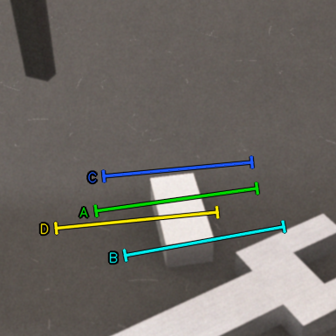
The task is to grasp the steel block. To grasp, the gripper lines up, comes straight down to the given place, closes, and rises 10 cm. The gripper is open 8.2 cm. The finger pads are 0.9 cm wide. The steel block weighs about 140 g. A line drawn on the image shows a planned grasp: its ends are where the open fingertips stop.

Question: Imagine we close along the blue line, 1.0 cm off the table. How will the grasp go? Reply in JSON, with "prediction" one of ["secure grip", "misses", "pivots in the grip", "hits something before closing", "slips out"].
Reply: {"prediction": "misses"}
